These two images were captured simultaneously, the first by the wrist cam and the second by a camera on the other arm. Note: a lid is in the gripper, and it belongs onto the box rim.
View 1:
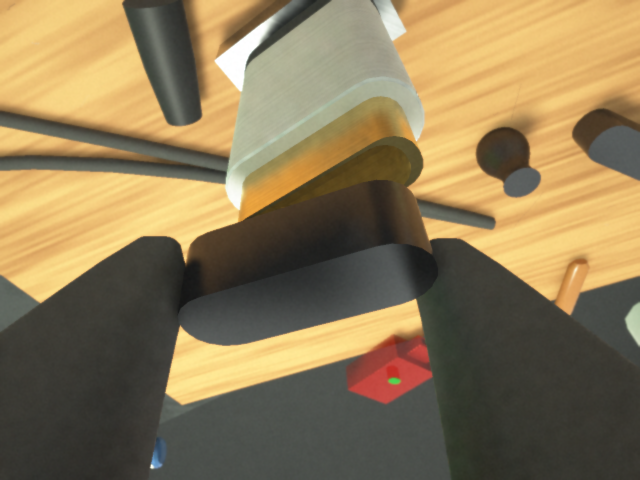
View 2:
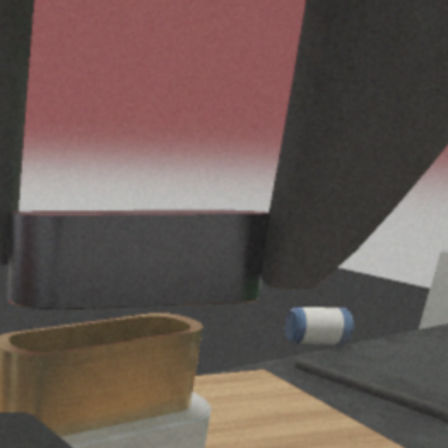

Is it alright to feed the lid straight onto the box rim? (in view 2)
Not yet. Swing the lid's rear end 5 degrees toward the viewer, pivoting on its leading end. Turn it 14 degrees anticlockwise, as seen from its rear end. Shift the lid 5.0 mm to the left and 4.0 mm toward the viewer. Then slide it straight on.
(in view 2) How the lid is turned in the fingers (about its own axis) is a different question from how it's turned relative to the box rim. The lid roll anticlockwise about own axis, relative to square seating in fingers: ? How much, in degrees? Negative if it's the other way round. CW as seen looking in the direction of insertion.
22
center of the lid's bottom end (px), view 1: (299, 236)
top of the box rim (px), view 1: (324, 203)
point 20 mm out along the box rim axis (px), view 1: (332, 277)
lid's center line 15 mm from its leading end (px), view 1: (304, 300)
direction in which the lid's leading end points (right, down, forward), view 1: [-0.07, -0.74, 0.67]
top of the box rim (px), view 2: (102, 332)
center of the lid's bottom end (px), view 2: (134, 298)
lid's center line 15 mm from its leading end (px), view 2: (139, 212)
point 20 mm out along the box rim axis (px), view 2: (112, 218)
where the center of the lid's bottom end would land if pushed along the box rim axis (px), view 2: (131, 327)
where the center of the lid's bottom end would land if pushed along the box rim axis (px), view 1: (299, 218)
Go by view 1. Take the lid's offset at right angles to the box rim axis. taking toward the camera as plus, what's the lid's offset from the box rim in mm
-3.5 mm
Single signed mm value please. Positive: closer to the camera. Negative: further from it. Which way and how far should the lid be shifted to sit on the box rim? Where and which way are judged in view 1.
3.5
